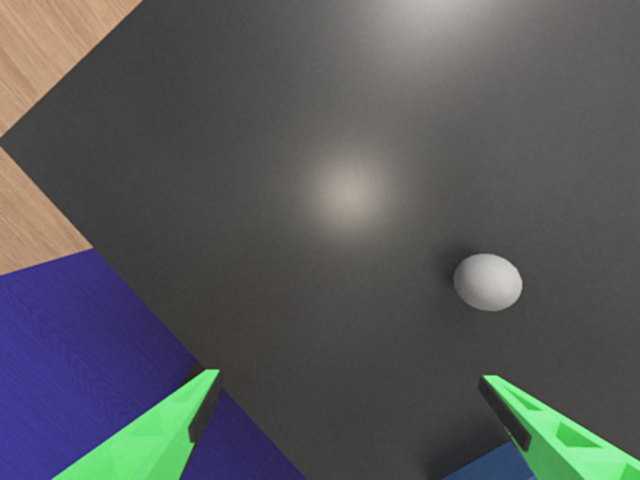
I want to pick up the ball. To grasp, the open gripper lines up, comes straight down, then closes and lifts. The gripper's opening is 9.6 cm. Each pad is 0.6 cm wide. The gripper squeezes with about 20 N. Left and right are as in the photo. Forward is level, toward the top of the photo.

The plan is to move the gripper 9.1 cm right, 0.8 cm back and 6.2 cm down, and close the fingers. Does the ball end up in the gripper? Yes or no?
No
